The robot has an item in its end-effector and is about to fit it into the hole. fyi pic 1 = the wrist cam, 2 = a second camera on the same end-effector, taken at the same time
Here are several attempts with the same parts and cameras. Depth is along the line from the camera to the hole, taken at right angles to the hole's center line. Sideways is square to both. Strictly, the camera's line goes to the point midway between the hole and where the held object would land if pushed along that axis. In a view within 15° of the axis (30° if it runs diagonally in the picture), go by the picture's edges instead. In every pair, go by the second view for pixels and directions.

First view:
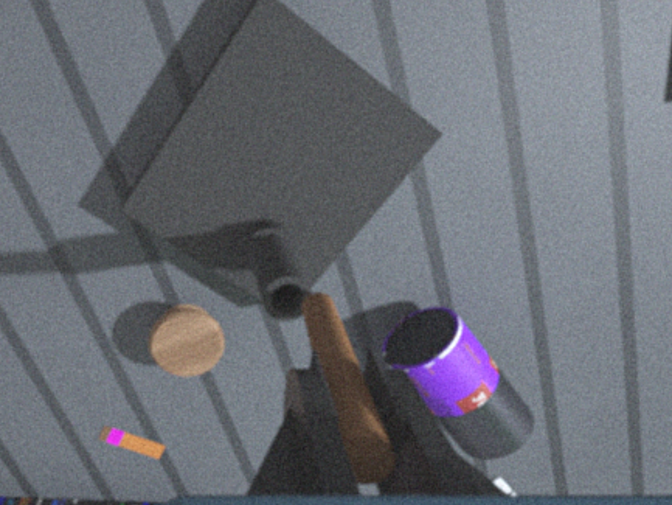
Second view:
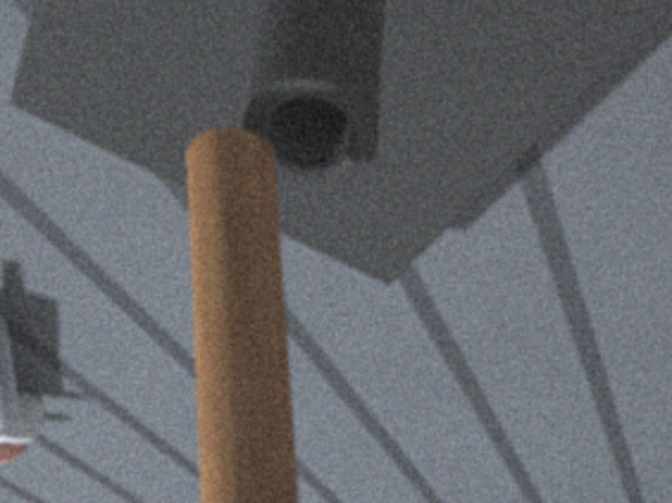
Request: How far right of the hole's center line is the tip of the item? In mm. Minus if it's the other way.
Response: -8.0
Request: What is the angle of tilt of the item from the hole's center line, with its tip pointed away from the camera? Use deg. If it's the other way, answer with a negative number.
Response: -5
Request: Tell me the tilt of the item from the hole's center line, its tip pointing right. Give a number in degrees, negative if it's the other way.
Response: -8
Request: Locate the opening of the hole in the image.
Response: (310, 139)
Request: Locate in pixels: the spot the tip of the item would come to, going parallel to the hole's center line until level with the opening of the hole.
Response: (235, 132)

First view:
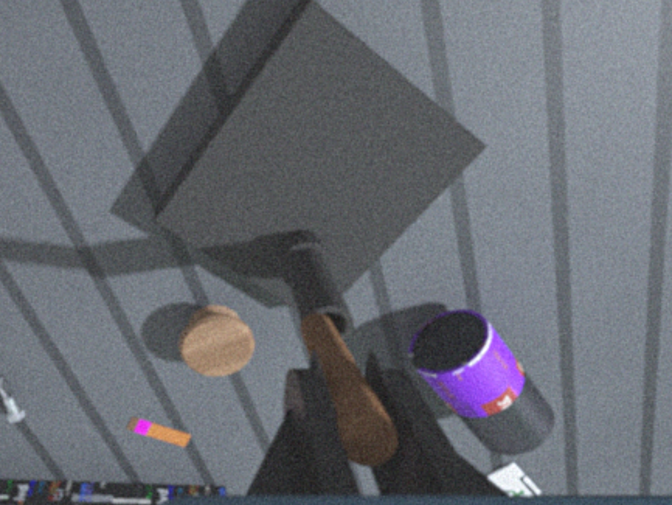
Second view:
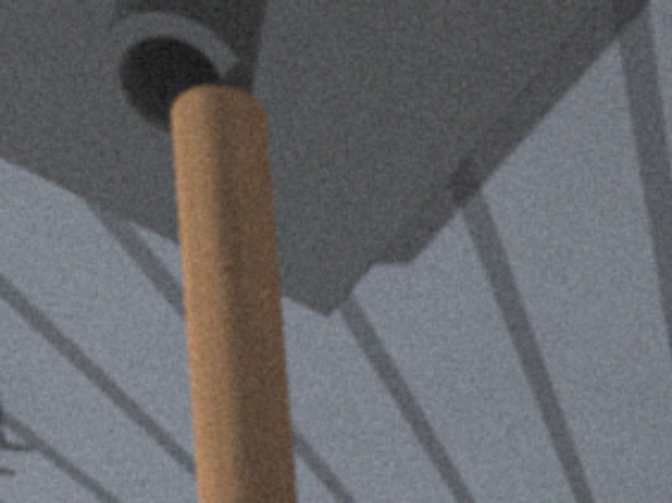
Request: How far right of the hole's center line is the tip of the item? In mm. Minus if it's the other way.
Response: 4.6
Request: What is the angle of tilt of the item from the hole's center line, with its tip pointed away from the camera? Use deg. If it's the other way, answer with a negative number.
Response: -17
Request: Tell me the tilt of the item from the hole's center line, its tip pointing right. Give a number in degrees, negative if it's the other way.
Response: -14
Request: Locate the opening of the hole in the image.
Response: (175, 88)
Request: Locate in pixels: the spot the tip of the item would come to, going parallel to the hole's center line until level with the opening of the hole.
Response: (222, 101)

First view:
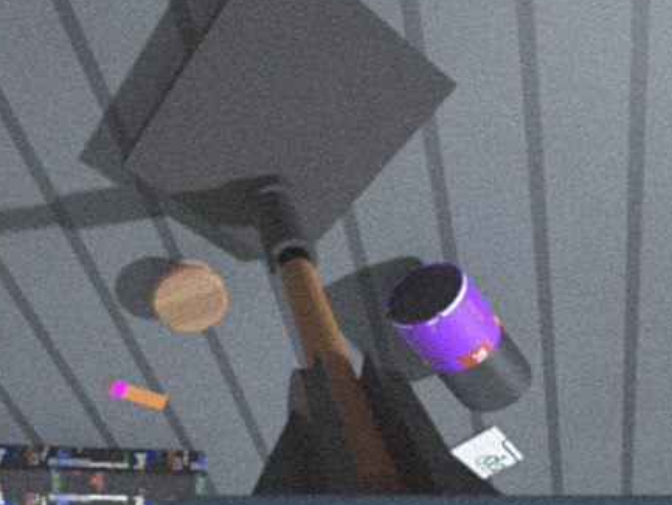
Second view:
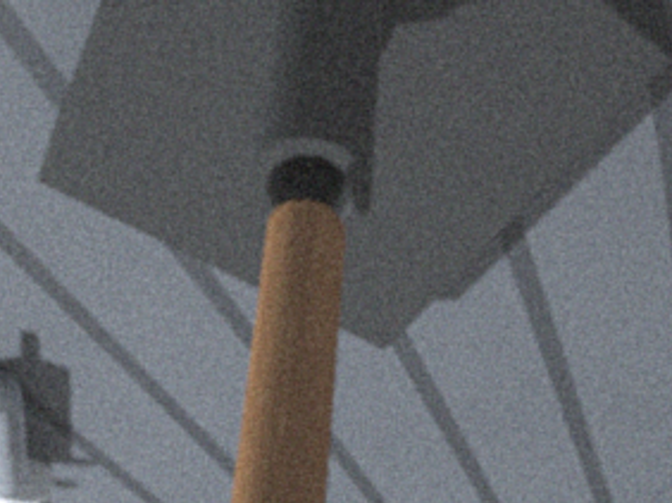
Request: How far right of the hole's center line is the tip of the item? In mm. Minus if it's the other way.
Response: 0.0
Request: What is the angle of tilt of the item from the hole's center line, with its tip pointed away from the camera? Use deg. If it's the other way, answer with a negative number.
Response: 0
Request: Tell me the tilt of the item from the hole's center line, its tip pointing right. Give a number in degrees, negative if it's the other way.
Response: 0
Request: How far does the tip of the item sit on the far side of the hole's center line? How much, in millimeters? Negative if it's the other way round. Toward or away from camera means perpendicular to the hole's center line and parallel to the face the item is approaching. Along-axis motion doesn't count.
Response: 0.0
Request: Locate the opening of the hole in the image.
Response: (311, 192)
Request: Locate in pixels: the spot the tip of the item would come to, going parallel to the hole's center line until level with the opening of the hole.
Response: (311, 192)

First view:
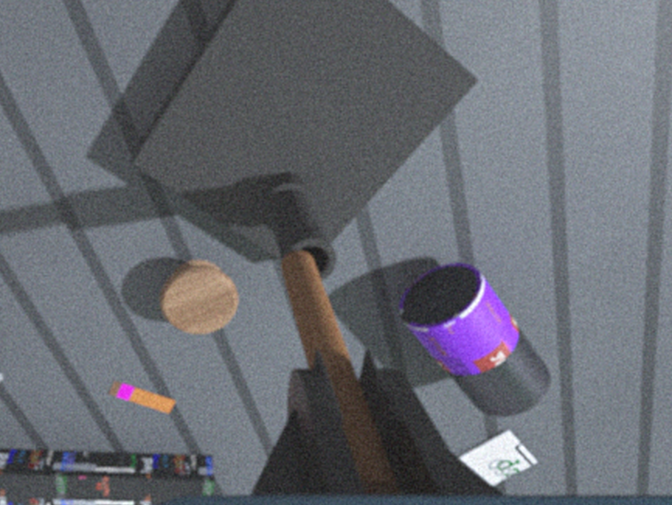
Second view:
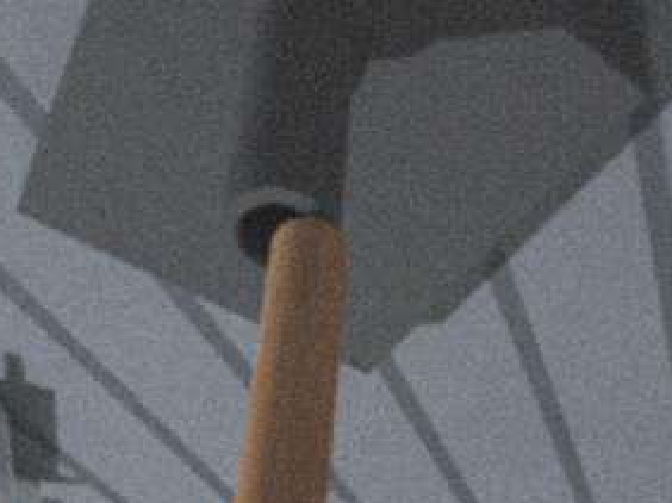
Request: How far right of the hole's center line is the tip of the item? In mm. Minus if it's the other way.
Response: 3.9
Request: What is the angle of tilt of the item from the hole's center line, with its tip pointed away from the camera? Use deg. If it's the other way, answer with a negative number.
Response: 3
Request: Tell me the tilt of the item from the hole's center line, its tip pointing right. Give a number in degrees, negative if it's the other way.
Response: 1
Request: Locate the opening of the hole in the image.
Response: (279, 238)
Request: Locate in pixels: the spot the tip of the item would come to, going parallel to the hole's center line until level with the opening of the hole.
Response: (311, 240)
